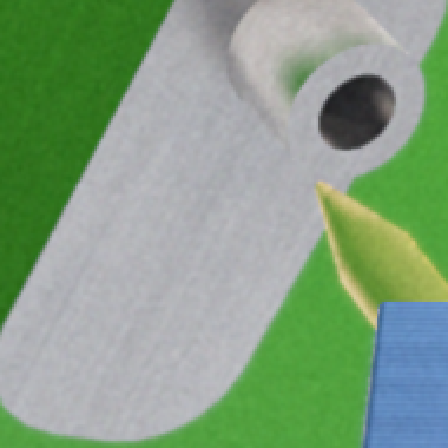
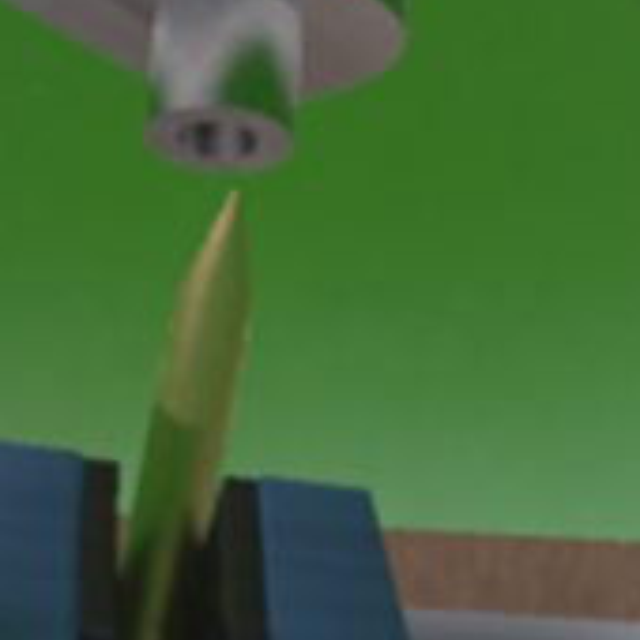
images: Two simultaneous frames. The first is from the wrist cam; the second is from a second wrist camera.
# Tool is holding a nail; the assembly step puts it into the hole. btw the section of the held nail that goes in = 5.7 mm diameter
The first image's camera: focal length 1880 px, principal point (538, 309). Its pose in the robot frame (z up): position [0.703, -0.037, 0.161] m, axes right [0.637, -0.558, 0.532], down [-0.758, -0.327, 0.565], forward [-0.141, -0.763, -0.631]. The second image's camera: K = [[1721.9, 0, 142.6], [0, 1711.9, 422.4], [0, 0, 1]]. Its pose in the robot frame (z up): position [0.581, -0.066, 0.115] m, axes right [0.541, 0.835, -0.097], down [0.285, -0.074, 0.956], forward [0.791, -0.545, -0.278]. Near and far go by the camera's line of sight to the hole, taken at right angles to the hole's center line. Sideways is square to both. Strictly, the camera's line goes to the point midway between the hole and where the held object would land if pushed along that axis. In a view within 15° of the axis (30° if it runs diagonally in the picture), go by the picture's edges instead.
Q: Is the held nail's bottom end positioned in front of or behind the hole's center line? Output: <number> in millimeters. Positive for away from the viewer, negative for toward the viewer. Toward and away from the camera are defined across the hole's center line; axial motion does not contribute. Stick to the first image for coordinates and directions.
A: -4.1
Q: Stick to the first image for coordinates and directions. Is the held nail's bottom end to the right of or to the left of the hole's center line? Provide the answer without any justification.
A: left
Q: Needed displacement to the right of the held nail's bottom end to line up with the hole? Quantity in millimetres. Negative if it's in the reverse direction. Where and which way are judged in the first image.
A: +5.7
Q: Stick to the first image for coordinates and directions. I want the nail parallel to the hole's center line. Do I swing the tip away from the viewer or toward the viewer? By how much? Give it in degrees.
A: 5° away
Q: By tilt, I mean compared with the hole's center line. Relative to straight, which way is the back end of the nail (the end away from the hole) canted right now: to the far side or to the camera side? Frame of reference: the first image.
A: Far side
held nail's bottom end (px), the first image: (319, 185)
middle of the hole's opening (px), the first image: (357, 112)
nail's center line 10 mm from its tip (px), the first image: (386, 273)
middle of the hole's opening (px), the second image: (218, 140)
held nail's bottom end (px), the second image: (237, 193)
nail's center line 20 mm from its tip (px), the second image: (185, 445)
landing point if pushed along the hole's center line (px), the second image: (245, 103)
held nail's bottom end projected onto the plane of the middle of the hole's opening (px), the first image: (273, 133)
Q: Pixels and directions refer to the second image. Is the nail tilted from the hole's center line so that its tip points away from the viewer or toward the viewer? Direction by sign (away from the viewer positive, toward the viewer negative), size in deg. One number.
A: +1
